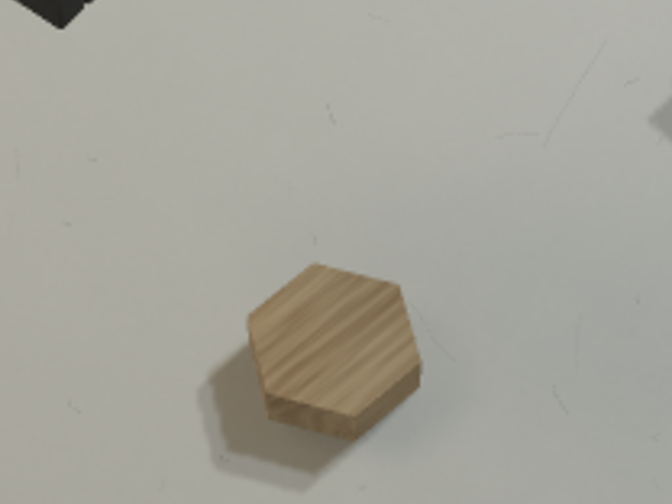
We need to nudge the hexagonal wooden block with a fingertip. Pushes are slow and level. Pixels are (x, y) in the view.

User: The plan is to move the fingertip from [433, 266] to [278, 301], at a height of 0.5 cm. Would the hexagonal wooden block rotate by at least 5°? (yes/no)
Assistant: yes
